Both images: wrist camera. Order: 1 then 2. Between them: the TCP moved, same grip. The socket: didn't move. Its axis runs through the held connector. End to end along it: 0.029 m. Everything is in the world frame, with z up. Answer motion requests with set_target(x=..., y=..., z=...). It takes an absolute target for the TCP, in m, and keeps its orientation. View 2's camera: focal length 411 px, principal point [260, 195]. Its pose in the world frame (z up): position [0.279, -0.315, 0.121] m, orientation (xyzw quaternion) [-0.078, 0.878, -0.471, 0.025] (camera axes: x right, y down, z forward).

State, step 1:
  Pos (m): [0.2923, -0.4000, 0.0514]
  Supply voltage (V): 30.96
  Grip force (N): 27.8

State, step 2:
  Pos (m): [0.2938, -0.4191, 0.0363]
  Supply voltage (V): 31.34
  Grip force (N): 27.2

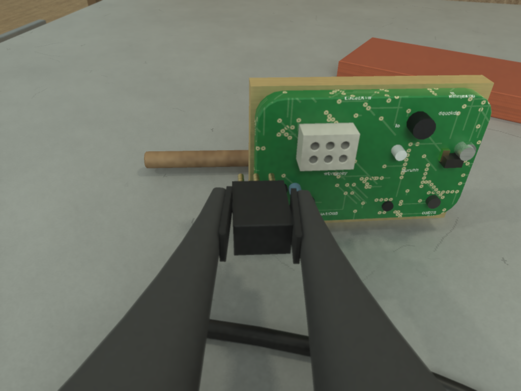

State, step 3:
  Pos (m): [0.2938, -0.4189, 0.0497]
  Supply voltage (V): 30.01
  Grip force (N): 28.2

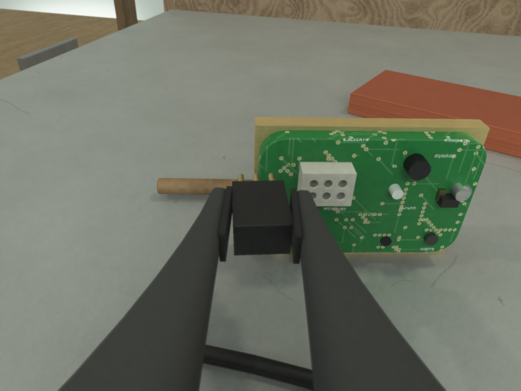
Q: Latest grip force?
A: 28.2 N
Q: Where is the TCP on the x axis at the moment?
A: 0.2938 m
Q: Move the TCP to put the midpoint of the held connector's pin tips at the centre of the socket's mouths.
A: set_target(x=0.2696, y=-0.4264, z=0.0448)
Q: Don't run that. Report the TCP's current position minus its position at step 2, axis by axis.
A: [0.0000, 0.0002, 0.0134]
